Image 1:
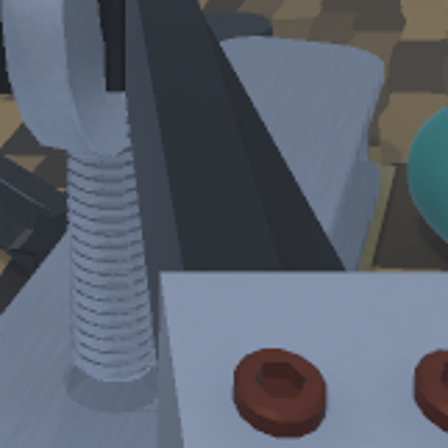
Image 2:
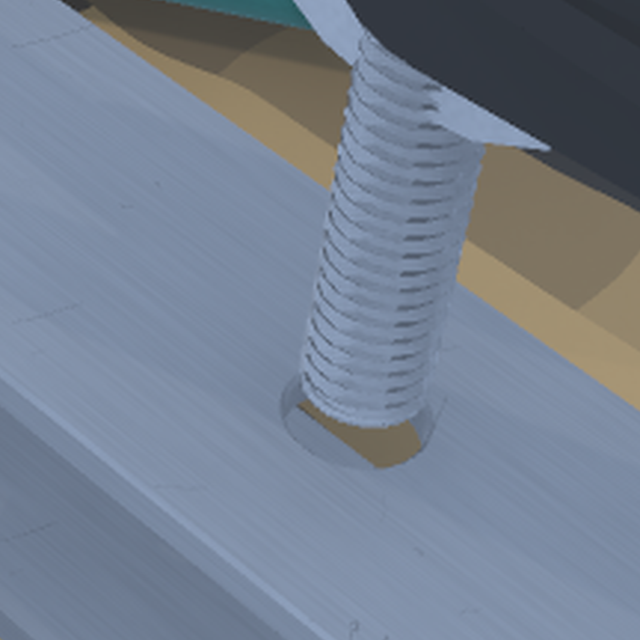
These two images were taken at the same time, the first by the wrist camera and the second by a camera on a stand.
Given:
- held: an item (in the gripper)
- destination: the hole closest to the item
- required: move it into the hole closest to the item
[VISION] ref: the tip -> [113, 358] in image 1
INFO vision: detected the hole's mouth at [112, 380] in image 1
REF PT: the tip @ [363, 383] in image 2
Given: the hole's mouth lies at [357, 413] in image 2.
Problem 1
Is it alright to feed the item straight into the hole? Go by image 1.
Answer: Yes. It's lined up and straight, so push it straight in.
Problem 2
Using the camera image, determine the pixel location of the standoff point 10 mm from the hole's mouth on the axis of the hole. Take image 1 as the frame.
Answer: [111, 303]
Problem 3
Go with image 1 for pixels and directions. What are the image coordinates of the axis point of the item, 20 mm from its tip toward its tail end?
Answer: [111, 200]
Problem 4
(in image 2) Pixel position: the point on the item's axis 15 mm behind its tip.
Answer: [395, 228]
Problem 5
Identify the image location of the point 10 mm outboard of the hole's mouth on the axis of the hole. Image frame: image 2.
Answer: [378, 314]
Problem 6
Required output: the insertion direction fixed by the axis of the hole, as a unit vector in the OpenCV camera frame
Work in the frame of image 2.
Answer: [-0.12, 0.73, 0.67]
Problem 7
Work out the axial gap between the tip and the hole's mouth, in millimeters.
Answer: 2.9
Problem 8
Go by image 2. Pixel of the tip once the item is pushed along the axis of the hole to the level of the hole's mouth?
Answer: [357, 411]
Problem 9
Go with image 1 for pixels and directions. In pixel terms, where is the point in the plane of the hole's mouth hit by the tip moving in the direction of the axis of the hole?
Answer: [114, 380]
